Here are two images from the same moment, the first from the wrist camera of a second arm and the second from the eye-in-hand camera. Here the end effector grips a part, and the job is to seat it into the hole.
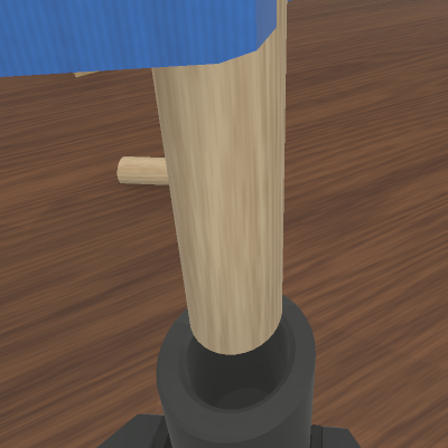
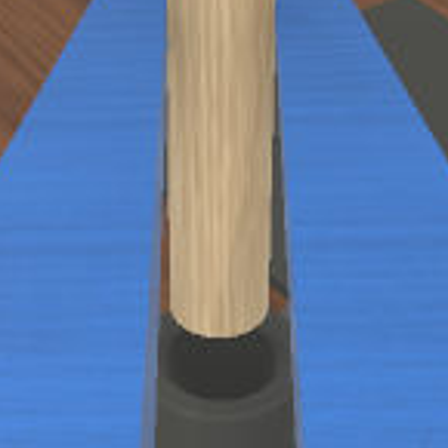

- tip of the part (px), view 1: (236, 309)
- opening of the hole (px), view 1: (237, 348)
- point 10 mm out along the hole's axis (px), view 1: (233, 297)
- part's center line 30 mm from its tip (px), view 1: (222, 86)
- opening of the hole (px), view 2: (221, 354)
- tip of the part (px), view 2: (219, 304)
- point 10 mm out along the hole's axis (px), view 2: (221, 288)
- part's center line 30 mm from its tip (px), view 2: (220, 86)
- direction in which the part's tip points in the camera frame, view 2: [-0.01, 0.86, 0.50]
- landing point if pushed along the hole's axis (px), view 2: (218, 353)
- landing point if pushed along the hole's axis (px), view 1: (239, 346)

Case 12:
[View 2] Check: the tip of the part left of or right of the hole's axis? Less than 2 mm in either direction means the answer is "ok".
ok

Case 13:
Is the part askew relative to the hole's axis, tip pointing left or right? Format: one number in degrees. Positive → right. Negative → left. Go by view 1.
-1

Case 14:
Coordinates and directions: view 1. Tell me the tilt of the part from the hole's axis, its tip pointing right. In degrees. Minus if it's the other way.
-1
